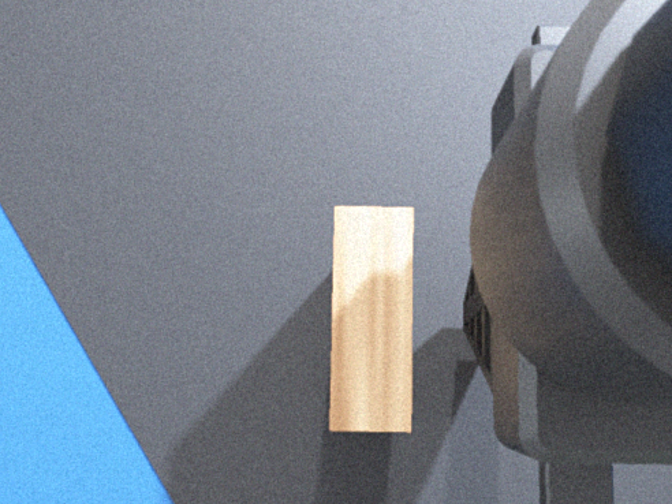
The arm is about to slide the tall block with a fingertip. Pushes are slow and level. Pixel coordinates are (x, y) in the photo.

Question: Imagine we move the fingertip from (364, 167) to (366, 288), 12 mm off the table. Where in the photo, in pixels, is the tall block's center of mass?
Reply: (368, 329)

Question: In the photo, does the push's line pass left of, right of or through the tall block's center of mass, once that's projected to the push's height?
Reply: Through it

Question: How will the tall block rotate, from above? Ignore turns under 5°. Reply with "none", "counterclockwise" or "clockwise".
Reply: none
